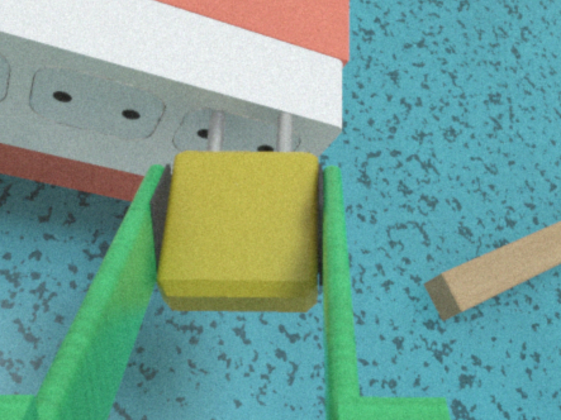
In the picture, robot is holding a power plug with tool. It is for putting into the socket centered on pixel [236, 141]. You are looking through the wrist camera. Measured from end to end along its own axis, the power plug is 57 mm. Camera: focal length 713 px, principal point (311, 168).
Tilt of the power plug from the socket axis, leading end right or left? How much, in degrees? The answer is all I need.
0°
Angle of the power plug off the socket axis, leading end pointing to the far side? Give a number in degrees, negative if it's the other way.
4
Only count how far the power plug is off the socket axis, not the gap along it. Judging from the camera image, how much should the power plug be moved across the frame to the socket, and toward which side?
4 mm toward the left
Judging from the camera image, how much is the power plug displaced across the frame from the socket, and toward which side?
4 mm toward the right
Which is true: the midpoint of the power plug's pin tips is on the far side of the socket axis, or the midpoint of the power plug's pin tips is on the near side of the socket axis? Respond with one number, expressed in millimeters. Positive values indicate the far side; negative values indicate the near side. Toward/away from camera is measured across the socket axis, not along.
-15
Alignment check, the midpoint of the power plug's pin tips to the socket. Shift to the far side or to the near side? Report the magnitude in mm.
15 mm to the far side
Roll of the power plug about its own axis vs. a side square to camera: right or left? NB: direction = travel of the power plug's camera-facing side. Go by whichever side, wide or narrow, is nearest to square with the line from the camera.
left
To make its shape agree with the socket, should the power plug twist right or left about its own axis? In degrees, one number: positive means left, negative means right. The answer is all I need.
-25
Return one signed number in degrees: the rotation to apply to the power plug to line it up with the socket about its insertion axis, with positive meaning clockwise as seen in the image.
25
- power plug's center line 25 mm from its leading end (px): (246, 190)
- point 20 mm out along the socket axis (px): (230, 200)
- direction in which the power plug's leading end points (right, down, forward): [0.01, -0.83, 0.56]
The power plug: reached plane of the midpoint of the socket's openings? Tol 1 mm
yes
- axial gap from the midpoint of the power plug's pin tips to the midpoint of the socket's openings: 0 mm
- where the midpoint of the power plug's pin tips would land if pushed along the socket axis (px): (251, 114)
